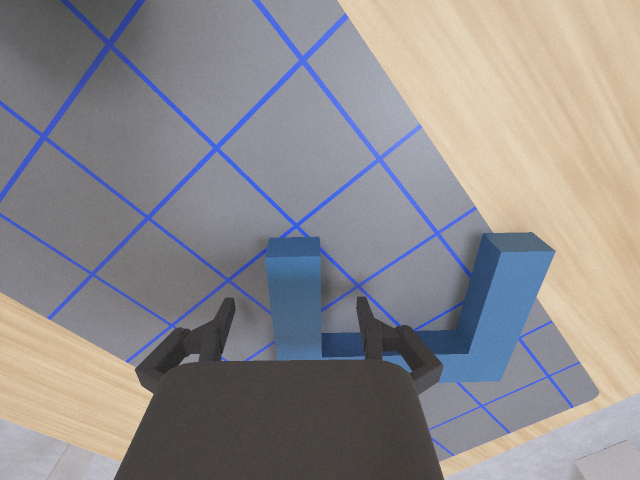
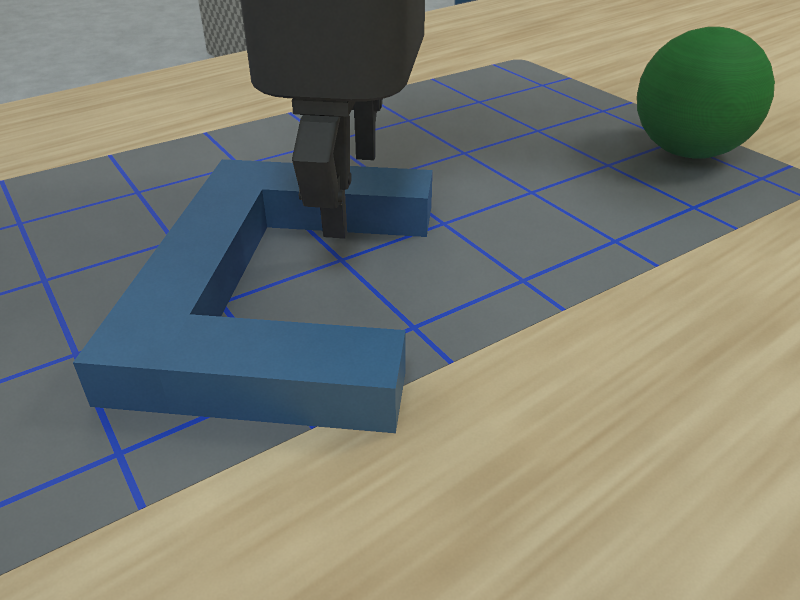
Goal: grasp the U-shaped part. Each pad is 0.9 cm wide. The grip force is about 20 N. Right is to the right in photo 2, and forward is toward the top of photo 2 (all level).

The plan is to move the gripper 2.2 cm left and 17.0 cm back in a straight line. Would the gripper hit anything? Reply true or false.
true
